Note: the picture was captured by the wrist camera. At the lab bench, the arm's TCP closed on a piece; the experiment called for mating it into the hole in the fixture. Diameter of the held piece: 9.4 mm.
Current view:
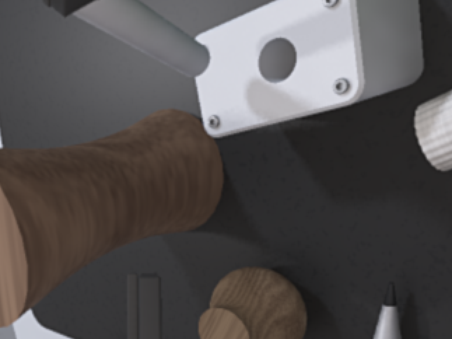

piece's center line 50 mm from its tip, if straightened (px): (76,83)
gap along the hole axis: 16.0 mm
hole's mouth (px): (277,60)
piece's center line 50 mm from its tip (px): (117,12)
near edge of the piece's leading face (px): (209,60)
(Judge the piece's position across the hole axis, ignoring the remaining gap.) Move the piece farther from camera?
No
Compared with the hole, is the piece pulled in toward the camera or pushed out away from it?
Pushed out
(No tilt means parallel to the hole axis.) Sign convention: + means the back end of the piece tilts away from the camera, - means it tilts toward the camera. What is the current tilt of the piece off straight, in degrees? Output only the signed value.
-16.2
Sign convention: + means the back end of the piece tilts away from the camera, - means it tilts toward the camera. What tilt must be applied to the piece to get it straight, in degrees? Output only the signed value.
+16.2
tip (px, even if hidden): (196,61)
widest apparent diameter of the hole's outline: 46 px
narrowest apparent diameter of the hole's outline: 37 px
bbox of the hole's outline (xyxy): [258, 37, 296, 82]
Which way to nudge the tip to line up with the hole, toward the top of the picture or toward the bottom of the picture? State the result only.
down
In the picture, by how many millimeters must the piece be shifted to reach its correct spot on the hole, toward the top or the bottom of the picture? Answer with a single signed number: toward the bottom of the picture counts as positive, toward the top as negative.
+4.0 mm
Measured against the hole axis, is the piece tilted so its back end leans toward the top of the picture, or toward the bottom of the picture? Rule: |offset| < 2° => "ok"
up
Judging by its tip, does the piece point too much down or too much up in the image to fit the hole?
down
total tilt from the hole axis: 22.2°
